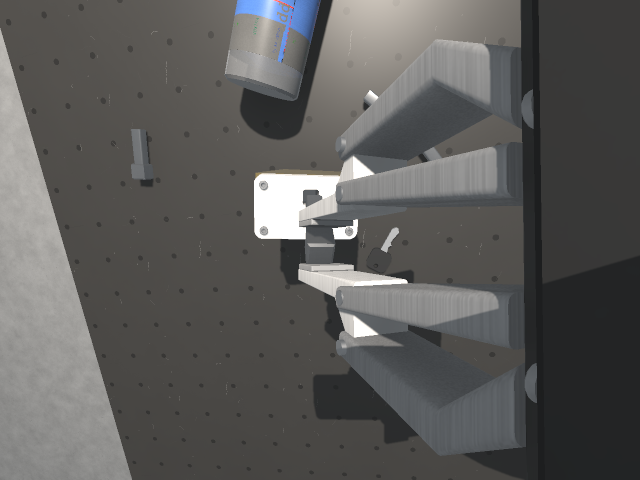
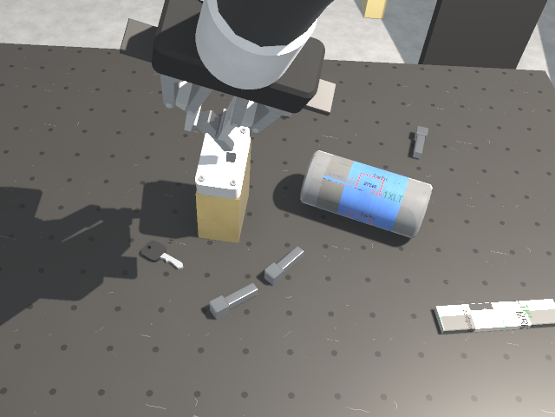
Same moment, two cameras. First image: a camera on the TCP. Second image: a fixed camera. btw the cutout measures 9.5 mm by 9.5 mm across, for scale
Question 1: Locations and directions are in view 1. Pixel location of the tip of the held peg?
(313, 201)

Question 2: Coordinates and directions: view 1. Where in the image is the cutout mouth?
(310, 197)

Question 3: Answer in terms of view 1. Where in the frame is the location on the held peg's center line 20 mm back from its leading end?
(316, 224)

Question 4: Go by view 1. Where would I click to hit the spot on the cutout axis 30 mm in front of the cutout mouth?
(316, 205)

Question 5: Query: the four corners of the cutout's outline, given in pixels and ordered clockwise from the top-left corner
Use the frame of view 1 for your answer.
(303, 189), (319, 189), (318, 205), (302, 205)

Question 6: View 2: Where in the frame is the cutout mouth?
(230, 157)

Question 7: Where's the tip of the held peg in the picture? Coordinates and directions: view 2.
(229, 147)

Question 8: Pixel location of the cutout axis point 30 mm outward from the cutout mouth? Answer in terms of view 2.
(228, 138)

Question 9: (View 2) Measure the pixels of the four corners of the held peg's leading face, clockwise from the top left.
(225, 143), (234, 142), (233, 151), (223, 152)

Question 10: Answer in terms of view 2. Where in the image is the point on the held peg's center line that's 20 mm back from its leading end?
(217, 133)

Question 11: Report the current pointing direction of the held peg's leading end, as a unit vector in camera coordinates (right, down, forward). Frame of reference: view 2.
[0.40, 0.45, 0.80]

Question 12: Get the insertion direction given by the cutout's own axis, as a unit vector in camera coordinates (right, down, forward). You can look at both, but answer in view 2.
[-0.03, 0.42, 0.90]

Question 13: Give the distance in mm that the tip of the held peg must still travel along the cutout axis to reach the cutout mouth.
16.4 mm

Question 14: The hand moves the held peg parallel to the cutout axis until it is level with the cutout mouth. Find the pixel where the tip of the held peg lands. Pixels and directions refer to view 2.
(230, 157)

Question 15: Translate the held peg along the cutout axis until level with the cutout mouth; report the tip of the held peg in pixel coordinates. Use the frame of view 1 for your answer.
(310, 197)

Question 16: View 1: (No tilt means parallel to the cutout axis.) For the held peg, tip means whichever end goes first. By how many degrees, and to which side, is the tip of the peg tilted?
2° to the right

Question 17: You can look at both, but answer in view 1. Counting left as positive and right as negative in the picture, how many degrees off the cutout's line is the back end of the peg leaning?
2°

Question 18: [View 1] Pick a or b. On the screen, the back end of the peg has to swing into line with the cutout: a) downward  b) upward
b

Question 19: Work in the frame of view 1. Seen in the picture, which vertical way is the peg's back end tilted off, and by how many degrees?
Down, 26°

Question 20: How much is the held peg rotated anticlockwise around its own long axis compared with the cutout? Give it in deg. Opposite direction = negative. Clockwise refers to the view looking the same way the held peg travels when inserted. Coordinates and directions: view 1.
0

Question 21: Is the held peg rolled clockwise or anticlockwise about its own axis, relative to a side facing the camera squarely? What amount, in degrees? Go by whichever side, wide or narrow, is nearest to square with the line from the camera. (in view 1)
10 degrees clockwise
